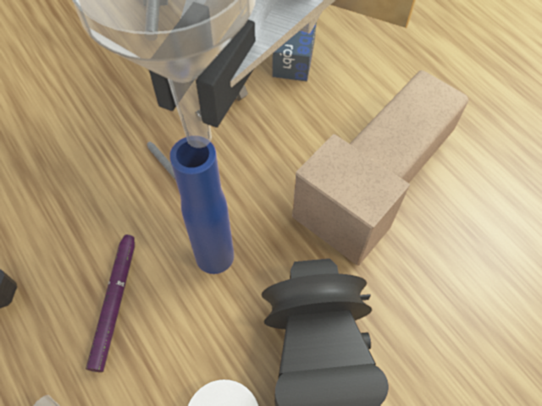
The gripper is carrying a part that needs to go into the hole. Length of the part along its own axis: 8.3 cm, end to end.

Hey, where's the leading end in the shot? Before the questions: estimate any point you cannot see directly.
(199, 137)
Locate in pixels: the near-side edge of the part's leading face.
(201, 147)
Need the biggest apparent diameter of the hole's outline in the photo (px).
33 px
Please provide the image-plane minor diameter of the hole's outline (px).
27 px
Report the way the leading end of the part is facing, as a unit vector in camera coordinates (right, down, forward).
[0.01, 0.48, 0.88]
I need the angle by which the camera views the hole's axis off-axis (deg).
35°
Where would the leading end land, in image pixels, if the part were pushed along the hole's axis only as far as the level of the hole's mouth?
(201, 149)
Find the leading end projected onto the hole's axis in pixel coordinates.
(190, 142)
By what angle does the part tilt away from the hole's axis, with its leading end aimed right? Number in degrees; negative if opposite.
1
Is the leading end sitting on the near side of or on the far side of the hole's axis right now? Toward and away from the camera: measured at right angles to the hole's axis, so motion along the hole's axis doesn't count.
far side
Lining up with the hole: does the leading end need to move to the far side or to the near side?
near side
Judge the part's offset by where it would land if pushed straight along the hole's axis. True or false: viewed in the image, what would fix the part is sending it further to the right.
False
